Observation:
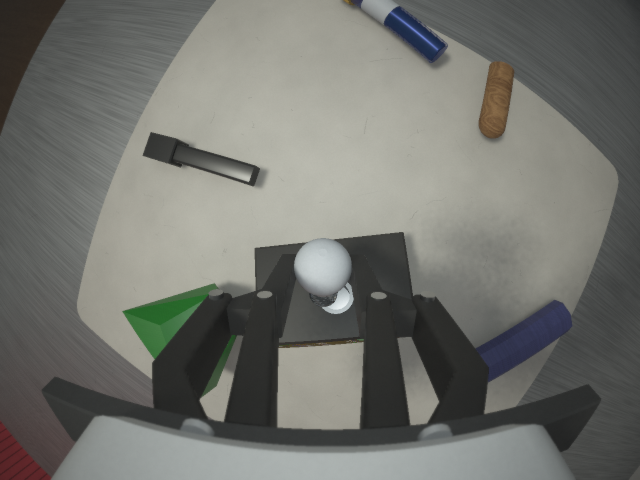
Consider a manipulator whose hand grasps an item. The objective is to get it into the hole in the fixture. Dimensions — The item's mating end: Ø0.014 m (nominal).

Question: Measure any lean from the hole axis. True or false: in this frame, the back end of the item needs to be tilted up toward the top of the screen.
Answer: False
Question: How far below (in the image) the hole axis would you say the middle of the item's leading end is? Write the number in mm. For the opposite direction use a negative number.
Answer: +0.6
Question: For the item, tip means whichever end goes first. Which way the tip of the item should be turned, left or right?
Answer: It should be turned to the right.
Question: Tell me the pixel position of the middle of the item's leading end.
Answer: (323, 294)
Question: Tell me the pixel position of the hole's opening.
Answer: (335, 295)
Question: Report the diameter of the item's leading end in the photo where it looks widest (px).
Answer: 28 px
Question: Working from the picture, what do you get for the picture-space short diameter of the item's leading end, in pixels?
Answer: 25 px
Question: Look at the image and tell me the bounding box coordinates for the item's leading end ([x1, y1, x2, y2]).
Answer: [309, 281, 337, 307]
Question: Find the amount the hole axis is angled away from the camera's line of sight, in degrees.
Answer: 7°
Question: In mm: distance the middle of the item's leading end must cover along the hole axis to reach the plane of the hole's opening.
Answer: Unclear from nearly end-on: probably 6 to 23 mm. A look from the side would settle it.
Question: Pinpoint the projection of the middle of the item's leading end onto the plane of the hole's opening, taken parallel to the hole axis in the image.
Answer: (325, 297)
